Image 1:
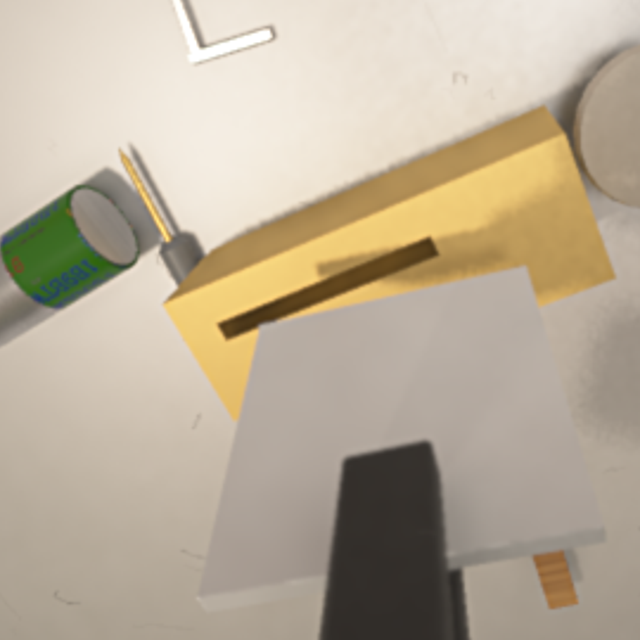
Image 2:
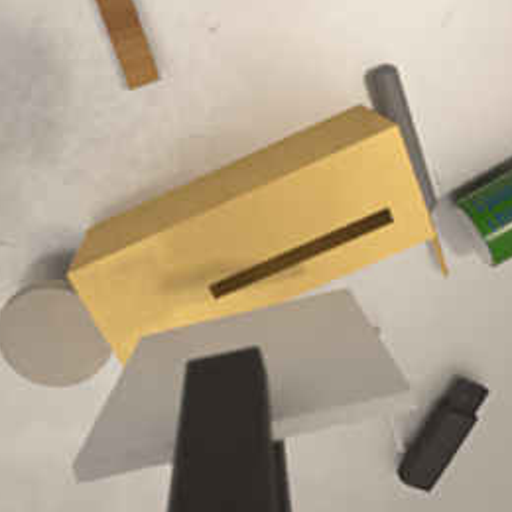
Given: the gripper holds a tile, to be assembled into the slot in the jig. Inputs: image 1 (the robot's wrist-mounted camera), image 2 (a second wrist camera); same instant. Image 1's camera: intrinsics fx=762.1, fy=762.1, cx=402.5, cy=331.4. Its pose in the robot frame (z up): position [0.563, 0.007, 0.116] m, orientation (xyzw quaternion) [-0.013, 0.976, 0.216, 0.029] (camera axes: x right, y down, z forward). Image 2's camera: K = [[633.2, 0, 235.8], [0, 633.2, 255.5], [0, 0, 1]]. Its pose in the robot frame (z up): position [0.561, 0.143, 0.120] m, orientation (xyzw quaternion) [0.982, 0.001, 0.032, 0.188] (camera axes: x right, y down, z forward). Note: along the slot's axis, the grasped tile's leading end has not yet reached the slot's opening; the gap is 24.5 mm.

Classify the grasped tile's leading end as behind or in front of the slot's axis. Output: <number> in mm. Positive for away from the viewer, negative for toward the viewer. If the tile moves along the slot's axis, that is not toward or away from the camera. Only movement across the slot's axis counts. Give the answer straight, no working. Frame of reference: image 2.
2.4
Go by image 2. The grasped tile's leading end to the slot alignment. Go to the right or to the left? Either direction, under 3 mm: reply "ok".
right
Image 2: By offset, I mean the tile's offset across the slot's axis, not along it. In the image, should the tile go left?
No
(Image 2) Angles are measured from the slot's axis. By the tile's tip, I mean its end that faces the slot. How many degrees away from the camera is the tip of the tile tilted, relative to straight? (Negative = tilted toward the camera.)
11°
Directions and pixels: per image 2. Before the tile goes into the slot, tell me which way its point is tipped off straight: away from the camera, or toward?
Away
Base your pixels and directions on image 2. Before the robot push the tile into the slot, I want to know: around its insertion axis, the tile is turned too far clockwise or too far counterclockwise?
Too far clockwise
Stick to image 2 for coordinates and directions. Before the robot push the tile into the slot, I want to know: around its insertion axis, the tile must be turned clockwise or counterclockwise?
Counterclockwise
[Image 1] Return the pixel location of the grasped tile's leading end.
(392, 302)
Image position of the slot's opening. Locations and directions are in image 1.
(324, 290)
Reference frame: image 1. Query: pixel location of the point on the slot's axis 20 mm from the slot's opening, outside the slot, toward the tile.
(310, 325)
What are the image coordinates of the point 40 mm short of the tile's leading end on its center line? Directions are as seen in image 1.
(394, 438)
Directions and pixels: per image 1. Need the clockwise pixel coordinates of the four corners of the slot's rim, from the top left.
(215, 323), (430, 235), (439, 255), (226, 341)
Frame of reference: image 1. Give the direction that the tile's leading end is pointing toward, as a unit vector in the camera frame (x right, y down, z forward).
[-0.02, -0.58, 0.82]
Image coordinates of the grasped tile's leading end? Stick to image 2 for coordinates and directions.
(244, 317)
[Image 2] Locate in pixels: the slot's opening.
(300, 254)
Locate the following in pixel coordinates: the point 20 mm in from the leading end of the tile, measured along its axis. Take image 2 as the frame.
(244, 343)
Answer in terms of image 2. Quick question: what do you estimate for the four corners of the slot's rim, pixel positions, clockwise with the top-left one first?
(207, 285), (388, 206), (394, 222), (215, 300)
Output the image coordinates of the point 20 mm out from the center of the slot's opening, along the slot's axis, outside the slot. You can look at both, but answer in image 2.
(311, 282)
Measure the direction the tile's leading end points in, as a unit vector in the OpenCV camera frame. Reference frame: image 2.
[0.02, -0.19, 0.98]
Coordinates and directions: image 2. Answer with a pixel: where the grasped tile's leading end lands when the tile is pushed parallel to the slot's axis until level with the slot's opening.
(238, 279)
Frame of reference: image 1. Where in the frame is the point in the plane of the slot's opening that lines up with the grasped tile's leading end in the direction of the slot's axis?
(400, 261)
